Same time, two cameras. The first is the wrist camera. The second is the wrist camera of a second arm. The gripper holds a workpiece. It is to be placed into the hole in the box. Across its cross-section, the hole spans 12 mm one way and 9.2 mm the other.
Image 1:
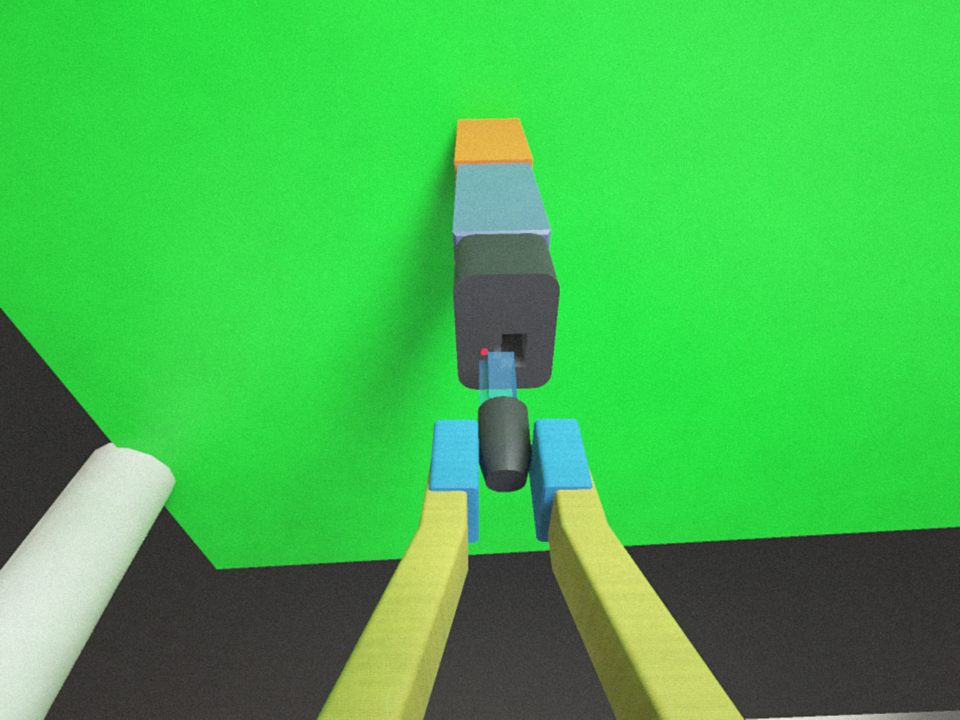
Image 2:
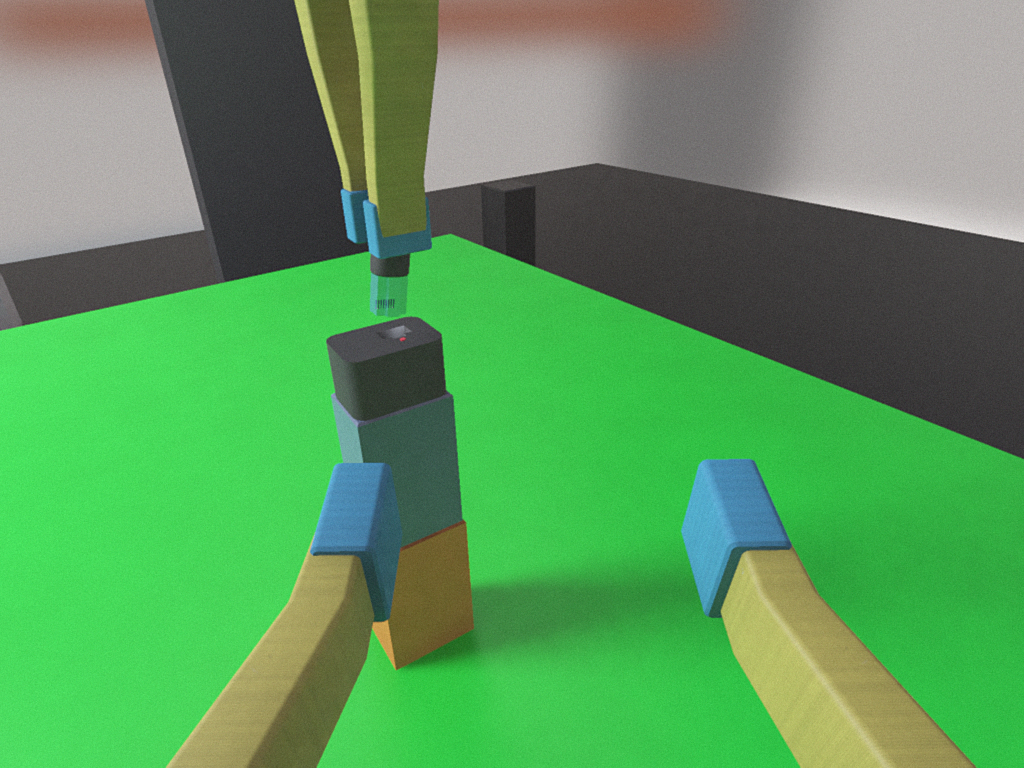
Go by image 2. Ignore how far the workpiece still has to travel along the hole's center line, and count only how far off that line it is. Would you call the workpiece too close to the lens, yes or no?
Yes
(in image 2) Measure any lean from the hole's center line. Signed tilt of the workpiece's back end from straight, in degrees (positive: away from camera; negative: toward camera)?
+3°
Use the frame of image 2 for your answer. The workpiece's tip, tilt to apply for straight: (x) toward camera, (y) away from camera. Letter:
y
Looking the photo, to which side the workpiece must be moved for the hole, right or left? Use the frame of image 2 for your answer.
Right
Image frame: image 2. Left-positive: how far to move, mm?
-1 mm
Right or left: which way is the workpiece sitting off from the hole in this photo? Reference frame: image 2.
left
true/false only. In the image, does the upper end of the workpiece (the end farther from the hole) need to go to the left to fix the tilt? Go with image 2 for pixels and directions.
true
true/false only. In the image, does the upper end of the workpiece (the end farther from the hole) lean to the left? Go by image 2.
false
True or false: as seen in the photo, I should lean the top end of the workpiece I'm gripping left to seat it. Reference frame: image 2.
True
